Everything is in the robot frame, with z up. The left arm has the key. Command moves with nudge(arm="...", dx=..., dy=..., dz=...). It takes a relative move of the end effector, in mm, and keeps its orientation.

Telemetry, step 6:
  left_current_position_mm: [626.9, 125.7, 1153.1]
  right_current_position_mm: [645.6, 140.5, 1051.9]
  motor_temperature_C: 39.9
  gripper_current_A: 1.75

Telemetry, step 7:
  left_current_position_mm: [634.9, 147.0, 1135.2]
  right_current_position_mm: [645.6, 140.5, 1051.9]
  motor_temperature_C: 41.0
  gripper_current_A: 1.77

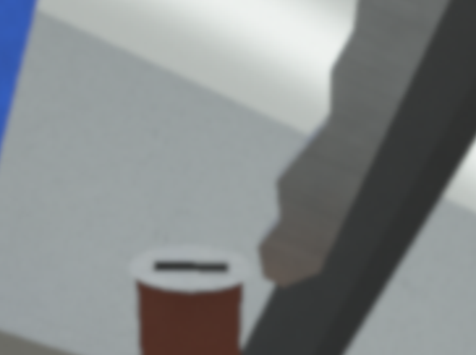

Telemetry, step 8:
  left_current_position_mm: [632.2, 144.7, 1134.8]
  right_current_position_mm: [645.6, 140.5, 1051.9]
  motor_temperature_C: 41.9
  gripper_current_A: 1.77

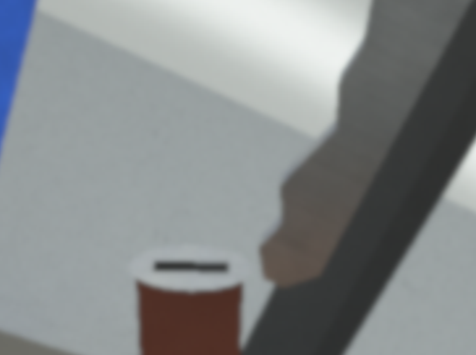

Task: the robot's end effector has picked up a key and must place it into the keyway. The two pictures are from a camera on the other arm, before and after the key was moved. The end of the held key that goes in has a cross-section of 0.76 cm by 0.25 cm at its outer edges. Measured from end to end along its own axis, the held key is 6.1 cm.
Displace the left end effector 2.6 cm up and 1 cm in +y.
nudge(arm="left", dx=0.0, dy=10.0, dz=26.0)
